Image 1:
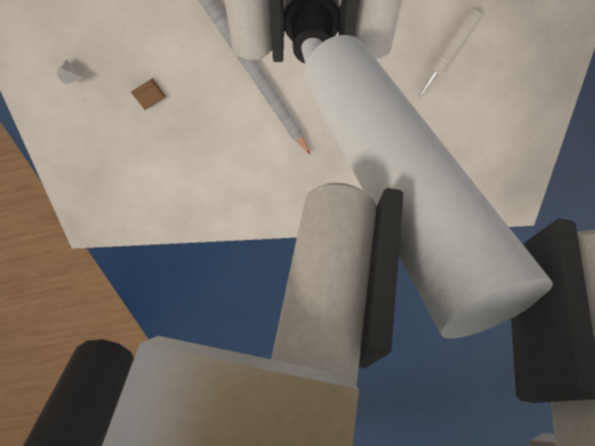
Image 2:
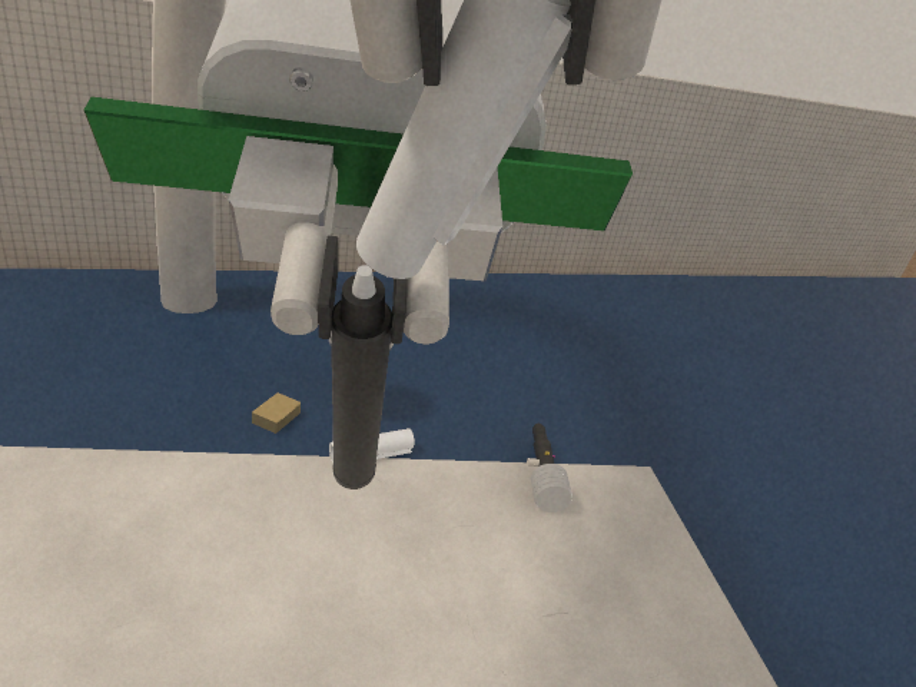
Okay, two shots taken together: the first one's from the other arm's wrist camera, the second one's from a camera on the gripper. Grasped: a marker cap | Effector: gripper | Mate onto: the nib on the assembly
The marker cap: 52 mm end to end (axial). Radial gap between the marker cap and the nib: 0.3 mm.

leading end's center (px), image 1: (336, 68)
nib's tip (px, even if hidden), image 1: (313, 65)
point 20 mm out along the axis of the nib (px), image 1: (315, 139)
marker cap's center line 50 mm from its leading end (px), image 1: (484, 293)
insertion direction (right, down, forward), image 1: [0.00, -0.84, 0.54]
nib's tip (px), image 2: (364, 270)
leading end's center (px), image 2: (389, 254)
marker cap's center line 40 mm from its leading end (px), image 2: (487, 61)
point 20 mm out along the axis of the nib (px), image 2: (368, 190)
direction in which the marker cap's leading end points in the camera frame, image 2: [-0.43, 0.62, 0.65]
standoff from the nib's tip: 3 mm
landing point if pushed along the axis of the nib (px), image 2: (388, 265)
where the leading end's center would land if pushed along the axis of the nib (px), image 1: (335, 57)

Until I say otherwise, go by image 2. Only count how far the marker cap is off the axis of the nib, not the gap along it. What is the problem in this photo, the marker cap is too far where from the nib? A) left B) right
B

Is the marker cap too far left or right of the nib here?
right

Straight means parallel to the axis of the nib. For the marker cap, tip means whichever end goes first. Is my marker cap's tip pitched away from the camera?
No.

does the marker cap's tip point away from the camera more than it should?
no

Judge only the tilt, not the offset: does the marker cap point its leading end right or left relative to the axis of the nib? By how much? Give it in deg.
left, 17°

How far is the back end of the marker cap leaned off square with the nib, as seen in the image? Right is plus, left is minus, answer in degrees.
17°

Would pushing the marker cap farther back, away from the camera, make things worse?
Yes

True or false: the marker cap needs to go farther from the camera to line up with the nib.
False
